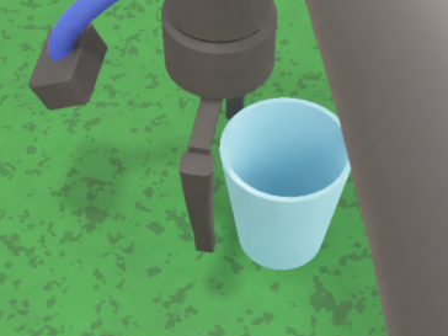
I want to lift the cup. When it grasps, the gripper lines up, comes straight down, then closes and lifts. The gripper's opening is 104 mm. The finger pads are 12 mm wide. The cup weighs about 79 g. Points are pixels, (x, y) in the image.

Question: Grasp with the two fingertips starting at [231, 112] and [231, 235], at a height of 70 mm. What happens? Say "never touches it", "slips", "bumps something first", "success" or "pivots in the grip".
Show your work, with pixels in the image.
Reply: Way in: clear.
The fingers overlap it by 29 mm from their tips.
They meet a corner or a slope.
That's too steep for friction to hold.
Answer: slips
